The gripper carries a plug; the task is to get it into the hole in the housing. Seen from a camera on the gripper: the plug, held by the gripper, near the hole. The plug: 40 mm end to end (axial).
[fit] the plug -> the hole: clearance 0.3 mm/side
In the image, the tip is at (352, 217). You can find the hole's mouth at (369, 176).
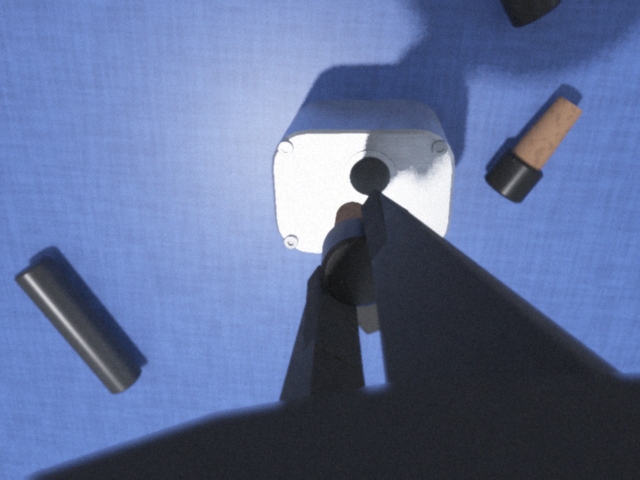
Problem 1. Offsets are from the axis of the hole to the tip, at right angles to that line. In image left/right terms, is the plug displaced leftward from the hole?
Yes
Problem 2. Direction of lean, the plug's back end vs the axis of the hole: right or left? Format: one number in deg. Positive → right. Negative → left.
5
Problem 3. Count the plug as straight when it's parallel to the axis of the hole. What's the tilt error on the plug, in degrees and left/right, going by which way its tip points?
5° left
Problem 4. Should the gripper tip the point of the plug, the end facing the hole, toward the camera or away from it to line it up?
Toward the camera
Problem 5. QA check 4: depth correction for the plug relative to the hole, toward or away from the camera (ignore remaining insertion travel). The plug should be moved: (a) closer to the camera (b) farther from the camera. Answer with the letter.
a
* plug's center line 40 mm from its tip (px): (359, 273)
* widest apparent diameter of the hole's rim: 41 px
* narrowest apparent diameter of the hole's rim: 39 px
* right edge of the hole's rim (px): (390, 178)
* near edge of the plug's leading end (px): (353, 201)
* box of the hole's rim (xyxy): [349, 156, 390, 195]
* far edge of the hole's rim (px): (367, 195)
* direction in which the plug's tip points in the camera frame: [0.00, -0.36, 0.93]
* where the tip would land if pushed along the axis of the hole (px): (354, 194)
